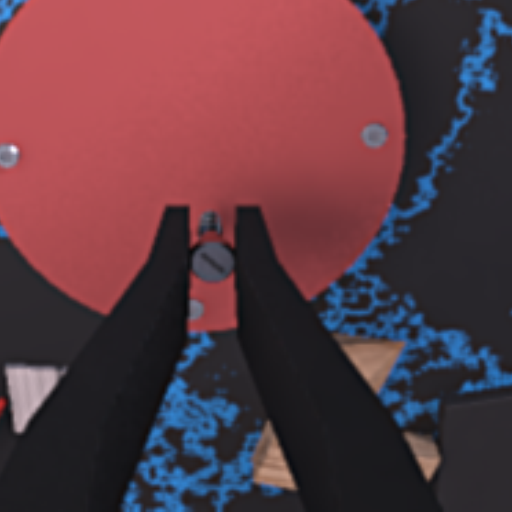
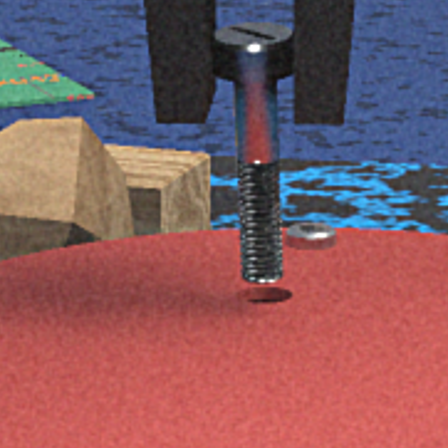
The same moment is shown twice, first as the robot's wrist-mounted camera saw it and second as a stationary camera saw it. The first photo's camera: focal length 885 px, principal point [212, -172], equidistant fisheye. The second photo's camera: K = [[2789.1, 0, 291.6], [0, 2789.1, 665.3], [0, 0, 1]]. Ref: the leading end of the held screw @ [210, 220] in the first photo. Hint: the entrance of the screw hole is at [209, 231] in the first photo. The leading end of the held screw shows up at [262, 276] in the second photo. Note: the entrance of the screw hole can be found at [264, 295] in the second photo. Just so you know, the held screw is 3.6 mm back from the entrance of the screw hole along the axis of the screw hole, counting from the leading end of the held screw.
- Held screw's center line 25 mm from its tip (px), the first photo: [212, 257]
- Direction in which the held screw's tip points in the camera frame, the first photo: [-0.02, 0.11, 0.99]
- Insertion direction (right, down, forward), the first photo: [0.00, 0.02, 1.00]
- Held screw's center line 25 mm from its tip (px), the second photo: [254, 62]
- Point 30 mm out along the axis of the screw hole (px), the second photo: [263, 35]
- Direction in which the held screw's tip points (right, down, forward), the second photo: [0.03, 0.87, 0.49]
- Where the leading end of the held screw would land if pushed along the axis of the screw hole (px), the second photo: [262, 307]
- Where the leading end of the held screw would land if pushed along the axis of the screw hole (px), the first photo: [210, 214]
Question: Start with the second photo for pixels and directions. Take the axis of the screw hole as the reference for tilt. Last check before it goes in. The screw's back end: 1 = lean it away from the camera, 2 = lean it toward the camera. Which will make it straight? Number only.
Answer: 1
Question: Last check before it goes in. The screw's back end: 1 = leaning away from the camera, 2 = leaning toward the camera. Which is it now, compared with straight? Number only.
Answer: 2
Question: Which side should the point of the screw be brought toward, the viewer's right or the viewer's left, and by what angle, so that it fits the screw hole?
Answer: The viewer's left, 2°
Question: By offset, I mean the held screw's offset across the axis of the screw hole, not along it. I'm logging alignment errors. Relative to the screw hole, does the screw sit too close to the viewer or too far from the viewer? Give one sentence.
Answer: It sits too close to the viewer.
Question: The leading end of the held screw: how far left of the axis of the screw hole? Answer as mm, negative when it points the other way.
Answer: 0.3
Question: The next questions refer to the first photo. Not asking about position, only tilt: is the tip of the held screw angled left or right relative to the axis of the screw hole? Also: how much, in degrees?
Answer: Left, 1 degree
